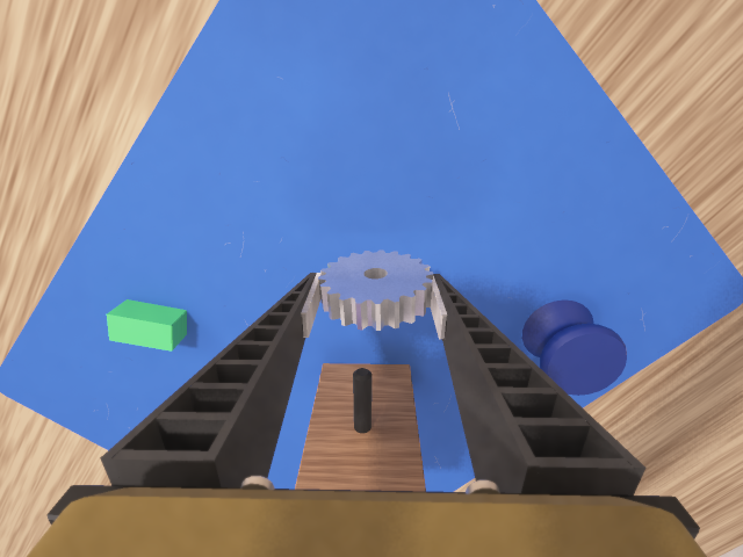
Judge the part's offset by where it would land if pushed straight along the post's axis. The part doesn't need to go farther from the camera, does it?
Yes, it does.
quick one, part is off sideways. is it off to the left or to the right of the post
to the right
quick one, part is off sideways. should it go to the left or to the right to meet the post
to the left
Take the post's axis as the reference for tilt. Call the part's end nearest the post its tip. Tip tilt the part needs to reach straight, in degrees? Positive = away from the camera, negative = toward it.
-4°
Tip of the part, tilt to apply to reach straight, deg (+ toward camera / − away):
4°
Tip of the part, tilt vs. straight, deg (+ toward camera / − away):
-4°
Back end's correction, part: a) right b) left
a
